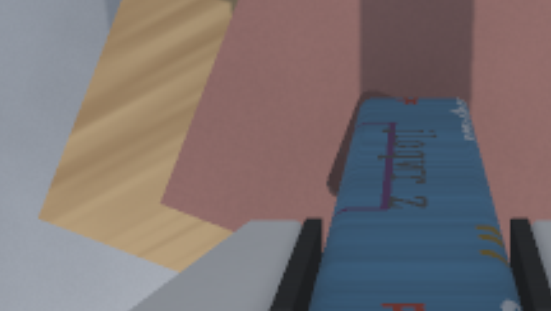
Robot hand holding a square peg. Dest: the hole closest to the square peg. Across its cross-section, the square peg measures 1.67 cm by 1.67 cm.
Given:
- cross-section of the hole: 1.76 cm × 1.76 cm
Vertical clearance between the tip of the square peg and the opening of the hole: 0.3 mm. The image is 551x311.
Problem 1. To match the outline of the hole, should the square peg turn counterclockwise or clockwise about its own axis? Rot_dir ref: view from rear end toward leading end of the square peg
Clockwise
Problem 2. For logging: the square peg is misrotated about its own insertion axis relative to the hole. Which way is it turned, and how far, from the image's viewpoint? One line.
counterclockwise 21 degrees
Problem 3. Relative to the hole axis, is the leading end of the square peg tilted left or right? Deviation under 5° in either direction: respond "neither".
neither
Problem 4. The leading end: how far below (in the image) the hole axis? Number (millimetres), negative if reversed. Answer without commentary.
-1
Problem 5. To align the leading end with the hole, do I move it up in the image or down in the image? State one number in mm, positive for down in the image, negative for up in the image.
1
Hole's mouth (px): (396, 159)
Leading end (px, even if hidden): (414, 152)
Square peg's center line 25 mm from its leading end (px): (414, 204)
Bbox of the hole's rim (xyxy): [322, 85, 470, 233]
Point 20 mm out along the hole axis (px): (391, 199)
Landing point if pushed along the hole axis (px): (414, 151)
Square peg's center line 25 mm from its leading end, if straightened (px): (411, 203)
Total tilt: 1°
